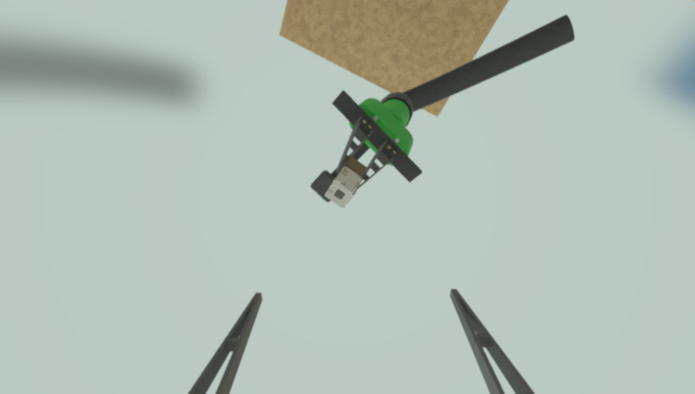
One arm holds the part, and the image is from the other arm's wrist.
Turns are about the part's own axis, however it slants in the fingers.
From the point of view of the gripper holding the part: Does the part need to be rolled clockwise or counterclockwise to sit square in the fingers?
counterclockwise

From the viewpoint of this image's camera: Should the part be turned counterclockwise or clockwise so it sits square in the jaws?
clockwise

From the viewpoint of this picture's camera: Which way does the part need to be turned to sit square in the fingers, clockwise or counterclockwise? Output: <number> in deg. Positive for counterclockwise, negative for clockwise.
-9
